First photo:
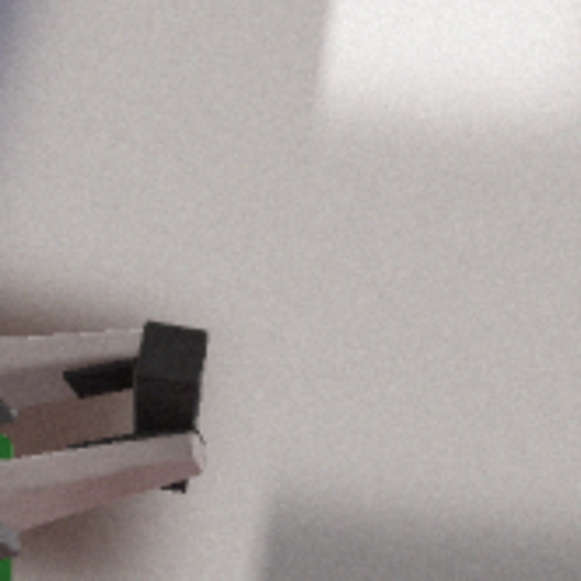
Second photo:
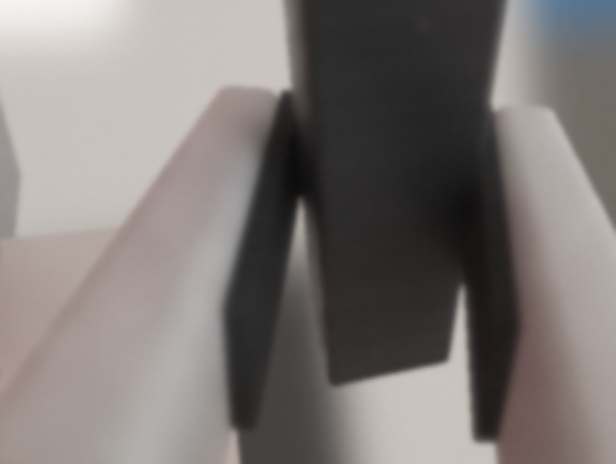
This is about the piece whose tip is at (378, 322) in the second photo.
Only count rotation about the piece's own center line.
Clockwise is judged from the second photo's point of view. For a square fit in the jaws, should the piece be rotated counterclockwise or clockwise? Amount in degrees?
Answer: 16° clockwise

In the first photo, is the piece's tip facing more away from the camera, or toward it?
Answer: toward

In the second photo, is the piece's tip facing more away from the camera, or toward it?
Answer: away
